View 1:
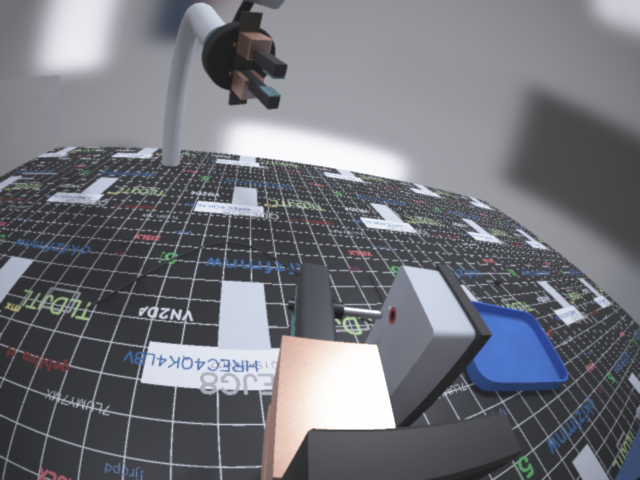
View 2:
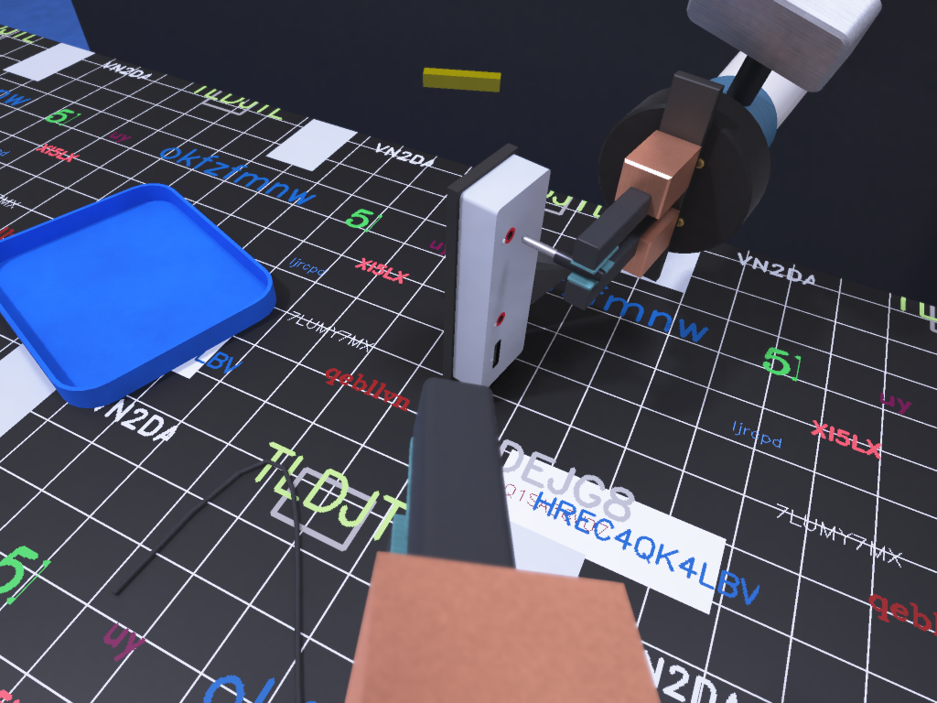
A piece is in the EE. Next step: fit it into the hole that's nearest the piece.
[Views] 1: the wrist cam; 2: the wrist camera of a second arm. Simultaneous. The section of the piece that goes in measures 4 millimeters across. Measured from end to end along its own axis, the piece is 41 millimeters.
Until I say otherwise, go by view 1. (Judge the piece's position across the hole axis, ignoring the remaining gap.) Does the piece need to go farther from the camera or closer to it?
Farther from the camera, by 1.5 mm.

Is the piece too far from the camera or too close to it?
Too close to the camera, by 1.5 mm.

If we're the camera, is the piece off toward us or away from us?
toward us
